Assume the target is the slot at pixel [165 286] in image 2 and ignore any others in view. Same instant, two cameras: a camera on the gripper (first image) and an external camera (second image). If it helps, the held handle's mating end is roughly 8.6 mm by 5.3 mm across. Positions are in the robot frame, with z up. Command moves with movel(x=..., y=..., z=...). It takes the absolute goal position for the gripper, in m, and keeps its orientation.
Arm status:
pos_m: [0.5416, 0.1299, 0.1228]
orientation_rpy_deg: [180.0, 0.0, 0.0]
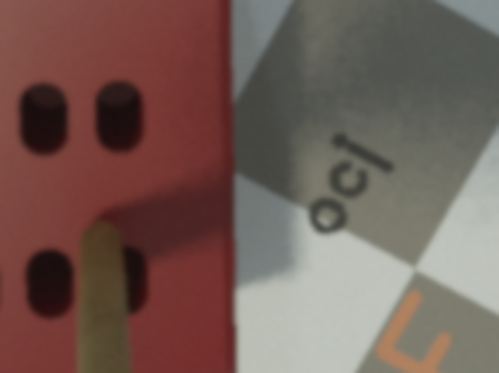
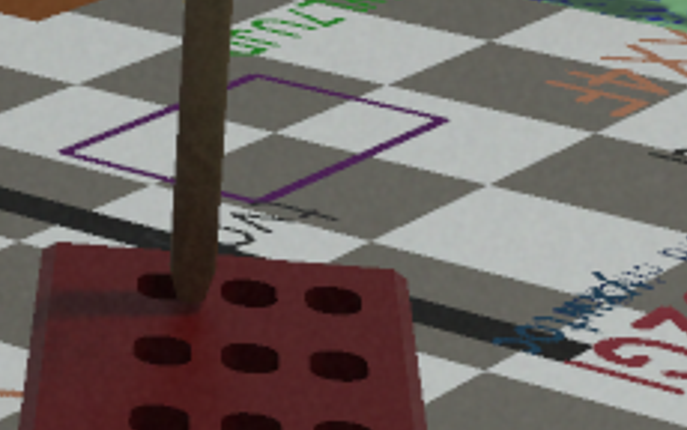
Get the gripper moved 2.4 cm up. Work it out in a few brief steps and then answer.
Now at [0.5416, 0.1299, 0.1228]
Move by [0.0000, 0.0000, 0.0240]
x: 0.5416 + 0.0000 = 0.5416
y: 0.1299 + 0.0000 = 0.1299
z: 0.1228 + 0.0240 = 0.1468
So: movel(x=0.5416, y=0.1299, z=0.1468)

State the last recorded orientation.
[180.0, 0.0, 0.0]

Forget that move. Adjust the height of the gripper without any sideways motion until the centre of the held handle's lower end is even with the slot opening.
movel(x=0.5416, y=0.1299, z=0.1219)
